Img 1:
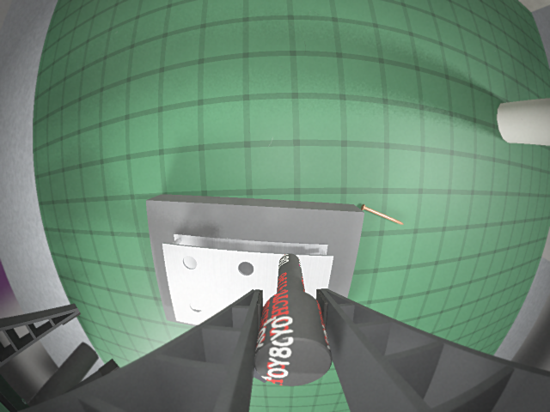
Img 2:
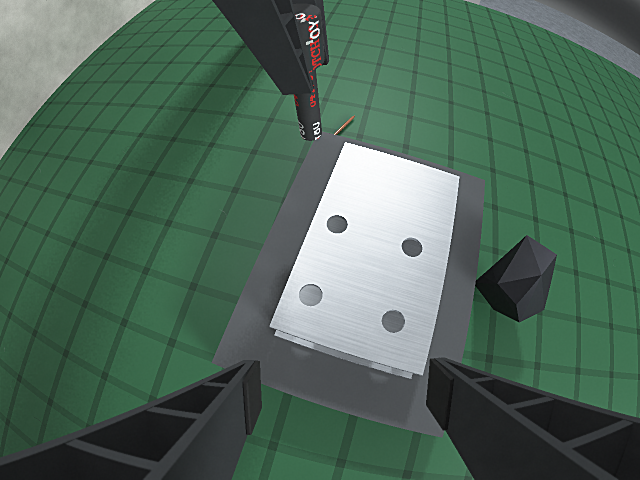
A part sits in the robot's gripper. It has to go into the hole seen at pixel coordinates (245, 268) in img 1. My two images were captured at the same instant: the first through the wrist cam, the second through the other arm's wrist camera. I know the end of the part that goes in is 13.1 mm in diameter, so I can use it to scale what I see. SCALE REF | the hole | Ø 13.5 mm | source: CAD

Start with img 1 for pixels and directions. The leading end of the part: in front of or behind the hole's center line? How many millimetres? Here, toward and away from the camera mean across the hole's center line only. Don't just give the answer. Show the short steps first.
Img 1: tip at (289, 263), hole at (245, 268)
Img 2: tip at (311, 133), hole at (337, 224)
Let g be the gap along the axis, d the offset away from img 1's camera, and s the offset to the right in img 1
s ≈ 29.4 mm
In img 1 it looks -10.3 mm out along the axis: 0.51 g + 0.85 d - 0.13 s = -10.3
In img 2 it looks 52.6 mm out along the axis: 0.51 g - 0.26 d + 0.82 s = 52.6
Solving: g = 39.8 mm, d = -31.5 mm
=> In front, 31.5 mm
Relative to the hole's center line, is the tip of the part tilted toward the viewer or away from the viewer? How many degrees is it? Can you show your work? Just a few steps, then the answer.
If it were straight, the part would be seen about 28° from end-on
It's seen about 23° from end-on
Its rear end leans 28 - 23 = 5° toward the viewer, so its tip points away from the viewer
=> Away, 5°
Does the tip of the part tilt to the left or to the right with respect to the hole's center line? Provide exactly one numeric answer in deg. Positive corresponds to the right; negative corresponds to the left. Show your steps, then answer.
Tip at (289, 263)
50 mm back along its center line: (291, 312)
If it were straight, that would be at (293, 320)
The difference has a component of 3.5 px to the left
At about 2.47 px/mm, that's 3.5 / 2.47 = 1.4 mm
Its rear end leans asin(1.4 / 50) = 2° that way, so its tip points to the right
=> 2
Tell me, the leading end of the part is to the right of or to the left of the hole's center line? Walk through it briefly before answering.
Tip at (289, 263), hole at (245, 268)
Gap along the axis ≈ 39.7 mm
Pushed straight in, it lands at (288, 239)
Its miss has a component of 37.3 px to the right
Scale that way ≈ 1.27 px/mm
Offset = 37.3 / 1.27 = 29.4 mm
=> Right
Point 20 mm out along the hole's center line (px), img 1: (241, 281)
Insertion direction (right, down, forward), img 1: [0.04, -0.24, 0.97]
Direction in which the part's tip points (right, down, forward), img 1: [0.05, -0.16, 0.99]
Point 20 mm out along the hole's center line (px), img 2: (338, 206)
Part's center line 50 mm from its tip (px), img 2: (301, 63)
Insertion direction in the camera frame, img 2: [-0.01, 0.46, 0.89]
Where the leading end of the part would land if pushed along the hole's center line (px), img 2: (311, 174)
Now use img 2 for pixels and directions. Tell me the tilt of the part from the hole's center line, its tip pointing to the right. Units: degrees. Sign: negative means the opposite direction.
5
